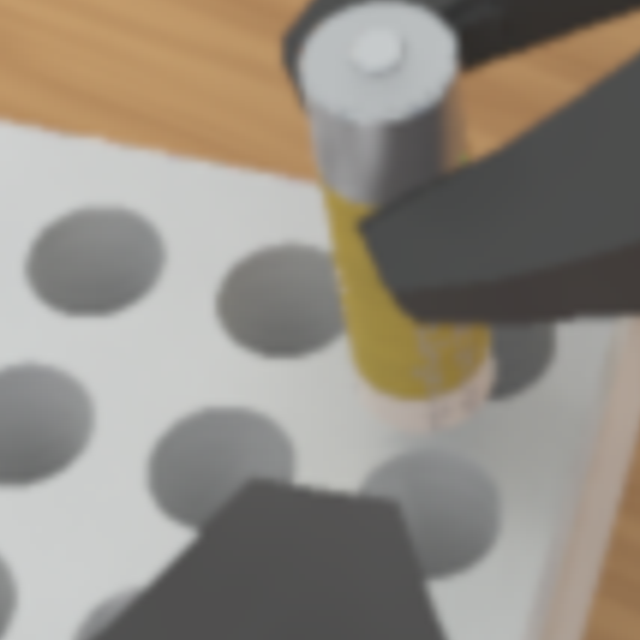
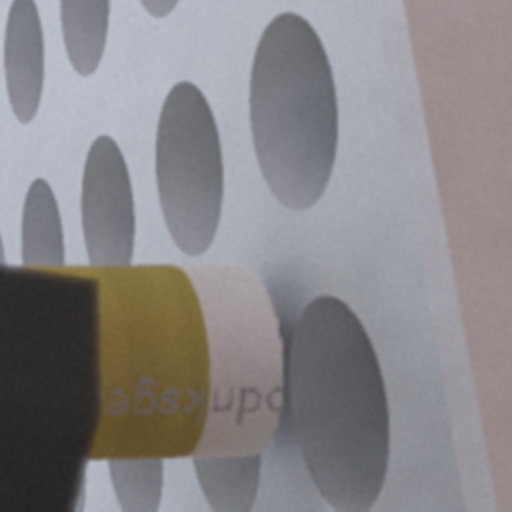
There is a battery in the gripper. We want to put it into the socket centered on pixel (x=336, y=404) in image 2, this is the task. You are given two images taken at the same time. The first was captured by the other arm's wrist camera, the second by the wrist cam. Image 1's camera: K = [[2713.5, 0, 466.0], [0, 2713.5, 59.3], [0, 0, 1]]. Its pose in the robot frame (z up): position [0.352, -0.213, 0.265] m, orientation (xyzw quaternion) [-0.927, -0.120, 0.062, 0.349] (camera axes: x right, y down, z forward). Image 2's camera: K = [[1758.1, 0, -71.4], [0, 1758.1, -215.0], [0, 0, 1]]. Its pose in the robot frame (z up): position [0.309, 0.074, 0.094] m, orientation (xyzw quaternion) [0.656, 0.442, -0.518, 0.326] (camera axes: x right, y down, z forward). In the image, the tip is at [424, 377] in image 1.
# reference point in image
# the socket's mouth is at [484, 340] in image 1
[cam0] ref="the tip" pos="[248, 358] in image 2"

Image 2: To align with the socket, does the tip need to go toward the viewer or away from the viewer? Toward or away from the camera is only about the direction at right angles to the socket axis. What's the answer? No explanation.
Toward

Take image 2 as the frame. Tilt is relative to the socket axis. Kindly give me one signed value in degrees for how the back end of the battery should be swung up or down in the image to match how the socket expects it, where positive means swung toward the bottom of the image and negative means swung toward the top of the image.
+2°

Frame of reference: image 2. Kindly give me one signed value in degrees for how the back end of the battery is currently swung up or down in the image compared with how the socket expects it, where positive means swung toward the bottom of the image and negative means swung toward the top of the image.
-2°
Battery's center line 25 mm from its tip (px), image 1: [403, 229]
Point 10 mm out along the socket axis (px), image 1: [481, 284]
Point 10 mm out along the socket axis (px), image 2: [211, 411]
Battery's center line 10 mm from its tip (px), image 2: [128, 360]
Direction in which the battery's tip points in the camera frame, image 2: [0.97, 0.06, 0.23]
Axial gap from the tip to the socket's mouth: 0.3 cm
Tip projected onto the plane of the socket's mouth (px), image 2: [282, 356]
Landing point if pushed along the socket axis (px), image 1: [425, 393]
